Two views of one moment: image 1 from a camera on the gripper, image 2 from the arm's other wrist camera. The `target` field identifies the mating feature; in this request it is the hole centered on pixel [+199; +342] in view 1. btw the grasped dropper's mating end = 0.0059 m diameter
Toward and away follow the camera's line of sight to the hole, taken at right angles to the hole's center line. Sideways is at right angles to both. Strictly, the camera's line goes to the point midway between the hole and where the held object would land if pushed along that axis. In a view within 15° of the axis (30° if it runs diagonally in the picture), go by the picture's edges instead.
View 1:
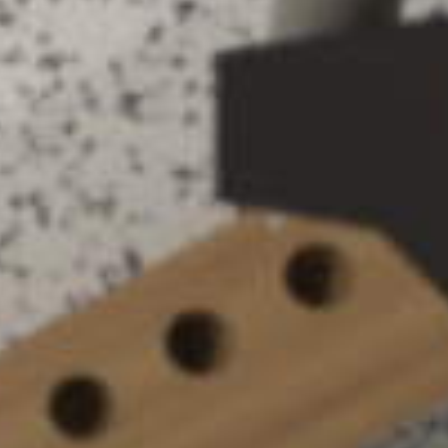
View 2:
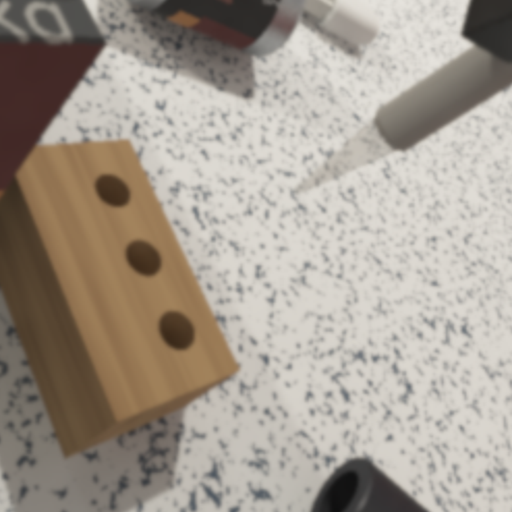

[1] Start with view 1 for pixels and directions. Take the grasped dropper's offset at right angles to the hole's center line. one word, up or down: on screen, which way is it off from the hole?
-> up

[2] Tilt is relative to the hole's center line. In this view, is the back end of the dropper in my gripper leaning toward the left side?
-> Yes

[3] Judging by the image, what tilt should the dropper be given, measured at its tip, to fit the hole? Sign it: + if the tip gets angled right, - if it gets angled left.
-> -6°

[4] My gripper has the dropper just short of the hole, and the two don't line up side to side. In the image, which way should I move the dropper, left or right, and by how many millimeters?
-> Left, 2 mm

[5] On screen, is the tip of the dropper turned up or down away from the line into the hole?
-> down

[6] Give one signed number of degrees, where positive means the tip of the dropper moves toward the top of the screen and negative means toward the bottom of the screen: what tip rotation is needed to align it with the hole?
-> 15

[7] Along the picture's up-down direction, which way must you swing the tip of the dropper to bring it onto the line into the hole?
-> Upward
